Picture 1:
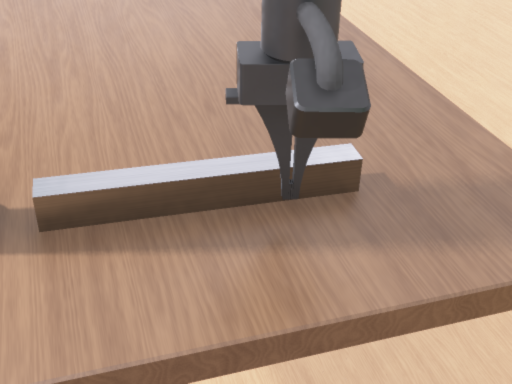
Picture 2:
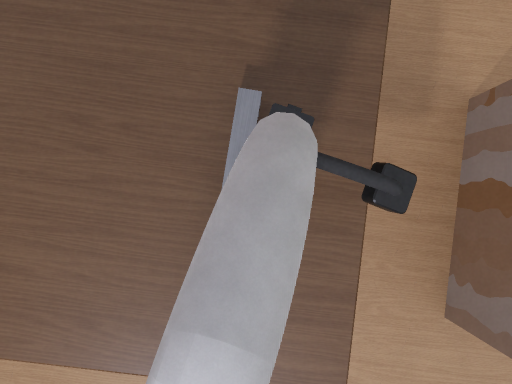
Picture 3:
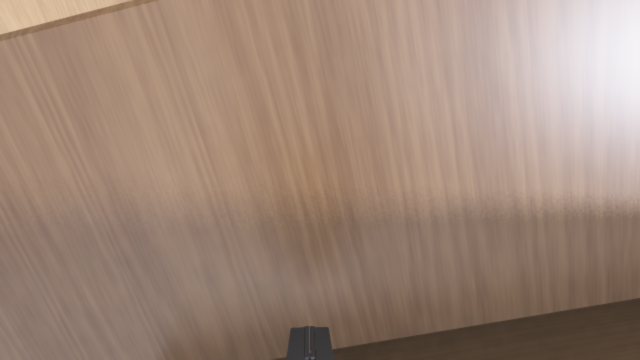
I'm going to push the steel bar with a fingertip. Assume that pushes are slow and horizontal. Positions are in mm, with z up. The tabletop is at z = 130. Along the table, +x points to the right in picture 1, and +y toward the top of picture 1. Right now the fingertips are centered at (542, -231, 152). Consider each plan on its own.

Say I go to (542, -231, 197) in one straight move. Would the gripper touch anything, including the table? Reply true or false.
false

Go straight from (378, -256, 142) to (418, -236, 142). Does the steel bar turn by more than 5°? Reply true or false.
false

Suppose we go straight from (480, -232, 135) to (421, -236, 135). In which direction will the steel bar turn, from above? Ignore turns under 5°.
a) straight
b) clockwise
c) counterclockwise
a

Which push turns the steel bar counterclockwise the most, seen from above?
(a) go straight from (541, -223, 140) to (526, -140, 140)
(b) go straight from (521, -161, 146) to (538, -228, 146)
(a)

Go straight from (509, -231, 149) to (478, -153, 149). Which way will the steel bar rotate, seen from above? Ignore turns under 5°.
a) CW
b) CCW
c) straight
b

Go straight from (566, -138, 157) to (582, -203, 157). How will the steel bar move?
It slides, and turns clockwise by about 15° (seen from above).

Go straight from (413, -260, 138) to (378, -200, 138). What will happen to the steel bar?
It slides, and turns clockwise by about 20° (seen from above).

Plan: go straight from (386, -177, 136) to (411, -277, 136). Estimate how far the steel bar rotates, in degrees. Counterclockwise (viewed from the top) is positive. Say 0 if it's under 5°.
27

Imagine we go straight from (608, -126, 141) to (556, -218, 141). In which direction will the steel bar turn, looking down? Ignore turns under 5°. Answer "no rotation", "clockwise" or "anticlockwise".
clockwise

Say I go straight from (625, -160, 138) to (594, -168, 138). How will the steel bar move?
It slides along with almost no turn.

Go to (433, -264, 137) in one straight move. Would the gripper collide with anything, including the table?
No
